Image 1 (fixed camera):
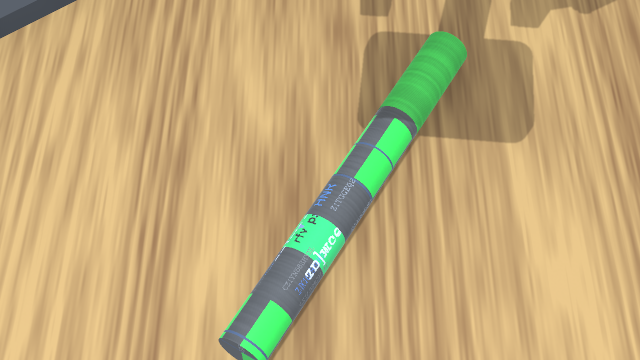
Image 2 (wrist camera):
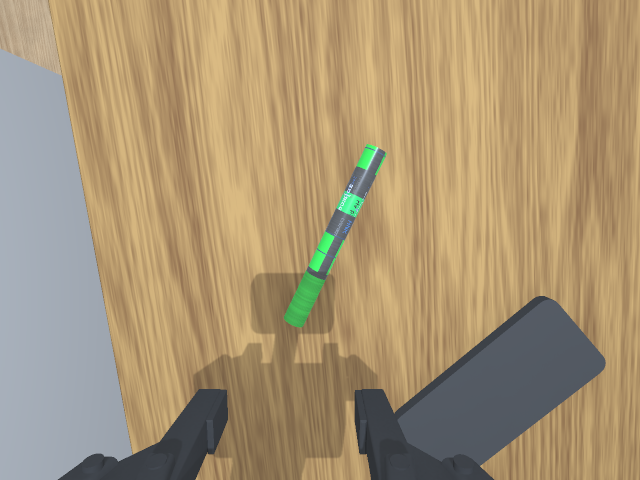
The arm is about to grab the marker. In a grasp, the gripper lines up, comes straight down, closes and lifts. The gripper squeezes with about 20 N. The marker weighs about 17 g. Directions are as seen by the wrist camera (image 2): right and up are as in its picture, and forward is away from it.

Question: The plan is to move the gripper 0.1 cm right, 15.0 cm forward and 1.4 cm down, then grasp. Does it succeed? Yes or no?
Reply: No

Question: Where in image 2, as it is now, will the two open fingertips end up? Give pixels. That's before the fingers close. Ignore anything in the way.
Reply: [280, 330] and [336, 331]

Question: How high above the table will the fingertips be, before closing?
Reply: 0.6 cm
